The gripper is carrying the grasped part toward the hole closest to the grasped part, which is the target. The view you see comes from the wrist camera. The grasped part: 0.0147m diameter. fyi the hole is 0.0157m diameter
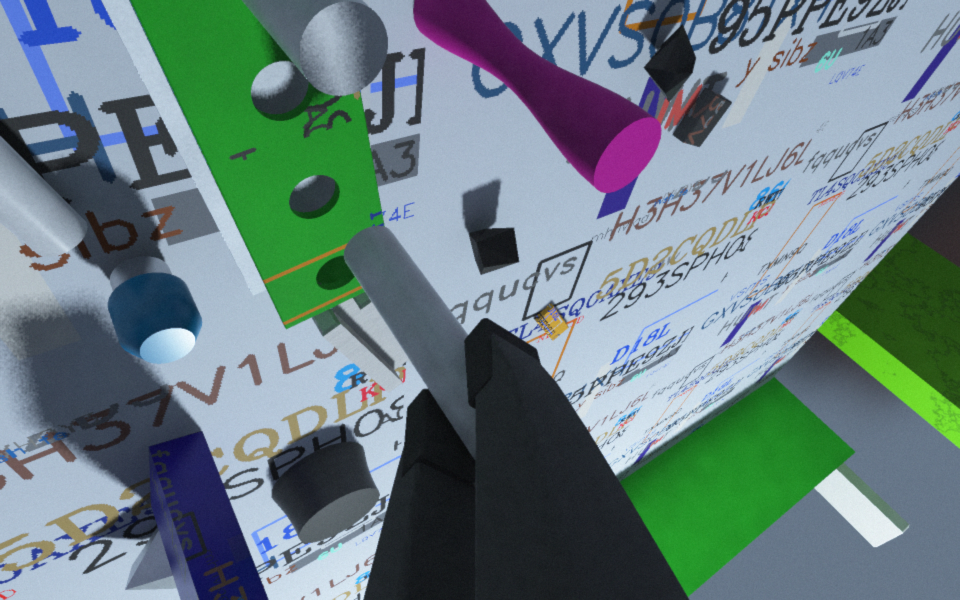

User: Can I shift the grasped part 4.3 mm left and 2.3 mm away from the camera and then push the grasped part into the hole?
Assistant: Yes. It's already straight, so go ahead.
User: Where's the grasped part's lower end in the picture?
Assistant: [369, 247]
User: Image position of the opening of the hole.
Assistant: [315, 197]
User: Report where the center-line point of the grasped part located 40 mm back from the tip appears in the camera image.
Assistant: [445, 356]
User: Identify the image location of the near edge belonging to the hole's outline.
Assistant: [302, 180]
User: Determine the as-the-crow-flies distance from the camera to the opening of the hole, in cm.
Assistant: 18.0 cm
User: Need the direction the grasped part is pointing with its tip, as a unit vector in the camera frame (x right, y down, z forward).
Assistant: [-0.54, -0.68, 0.49]
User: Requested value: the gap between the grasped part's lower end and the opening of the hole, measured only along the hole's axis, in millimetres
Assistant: 29.5 mm
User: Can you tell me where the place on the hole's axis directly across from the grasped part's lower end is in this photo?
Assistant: [359, 261]
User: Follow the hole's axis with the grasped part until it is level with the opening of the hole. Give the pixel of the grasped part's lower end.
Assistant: [323, 184]
